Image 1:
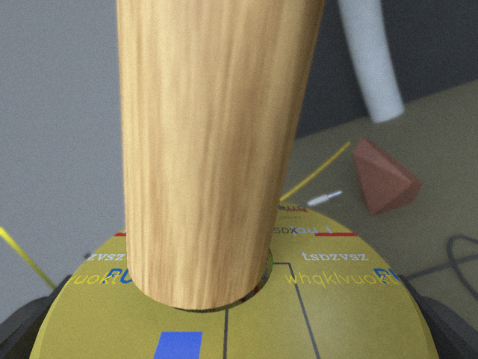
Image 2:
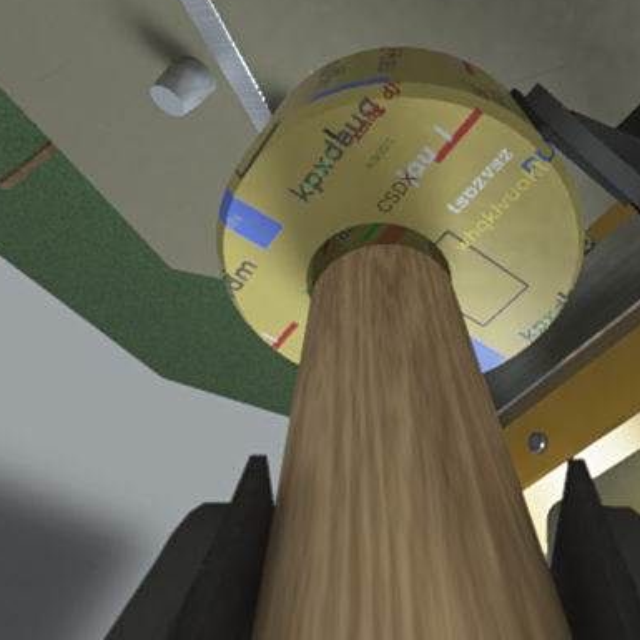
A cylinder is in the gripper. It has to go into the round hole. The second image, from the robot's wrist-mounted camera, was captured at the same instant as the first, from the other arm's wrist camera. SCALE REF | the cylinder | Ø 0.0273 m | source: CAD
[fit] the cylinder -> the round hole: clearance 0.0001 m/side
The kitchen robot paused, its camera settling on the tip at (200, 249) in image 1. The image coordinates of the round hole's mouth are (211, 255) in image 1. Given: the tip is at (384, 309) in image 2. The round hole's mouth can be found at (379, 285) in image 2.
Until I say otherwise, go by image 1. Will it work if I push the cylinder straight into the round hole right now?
No. Swing the cylinder's tail end 8° left, pivoting on its tip. Move the cylinder 2.2 mm right and 2.1 mm to the far side. Then push it straight in.
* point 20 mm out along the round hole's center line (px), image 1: (206, 171)
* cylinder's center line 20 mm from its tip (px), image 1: (209, 156)
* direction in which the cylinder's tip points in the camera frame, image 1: [-0.14, 0.93, 0.33]
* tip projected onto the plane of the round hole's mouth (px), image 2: (384, 297)
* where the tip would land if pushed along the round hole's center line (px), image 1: (201, 263)
